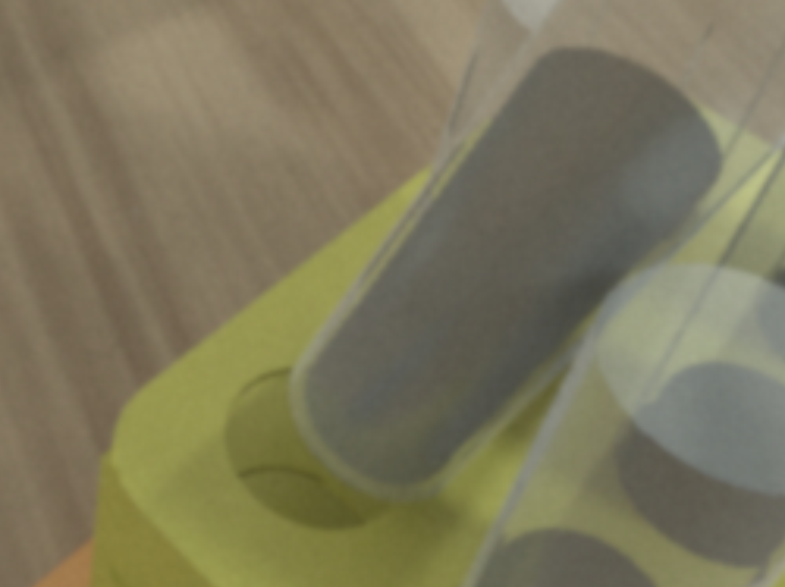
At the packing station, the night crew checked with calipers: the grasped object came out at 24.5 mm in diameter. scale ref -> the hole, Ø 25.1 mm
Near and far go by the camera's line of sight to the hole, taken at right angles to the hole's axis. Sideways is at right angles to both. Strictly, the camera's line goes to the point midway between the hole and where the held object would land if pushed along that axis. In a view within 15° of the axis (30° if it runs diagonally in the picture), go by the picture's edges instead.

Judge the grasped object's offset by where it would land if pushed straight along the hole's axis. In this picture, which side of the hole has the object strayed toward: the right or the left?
It has strayed toward the right.
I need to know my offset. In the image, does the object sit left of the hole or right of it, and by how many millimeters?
Right of it, 6.0 mm
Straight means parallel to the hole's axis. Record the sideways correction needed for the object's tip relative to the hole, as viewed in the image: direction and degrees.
Right, 13°
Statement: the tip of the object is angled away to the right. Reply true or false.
false
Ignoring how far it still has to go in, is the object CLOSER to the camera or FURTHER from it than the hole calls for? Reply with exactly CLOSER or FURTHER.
FURTHER
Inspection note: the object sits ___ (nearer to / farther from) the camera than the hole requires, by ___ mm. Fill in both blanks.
Farther from, 3.6 mm
